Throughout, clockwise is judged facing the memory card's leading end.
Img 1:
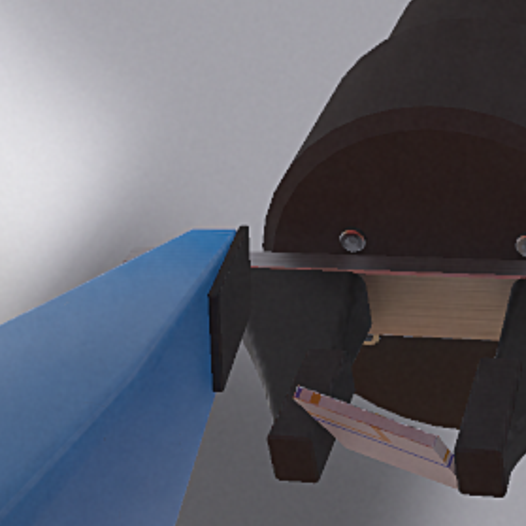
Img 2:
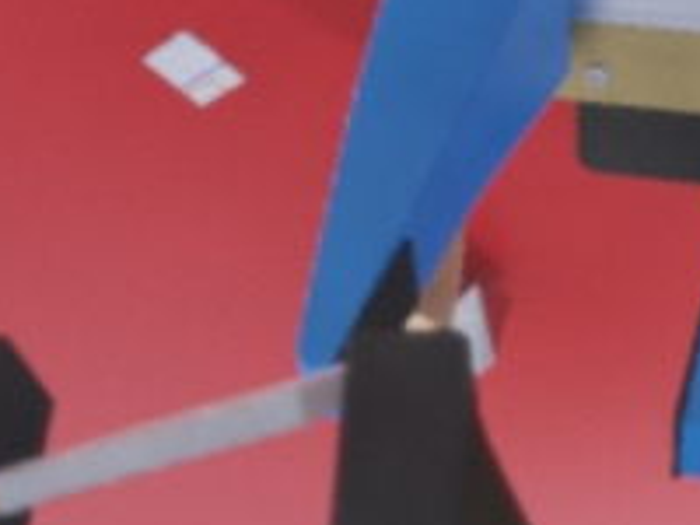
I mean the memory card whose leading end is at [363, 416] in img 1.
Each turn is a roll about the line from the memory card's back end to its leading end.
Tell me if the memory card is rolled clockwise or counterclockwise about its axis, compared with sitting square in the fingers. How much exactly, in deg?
15° clockwise

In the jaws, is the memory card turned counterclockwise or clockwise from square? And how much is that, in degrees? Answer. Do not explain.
15° clockwise
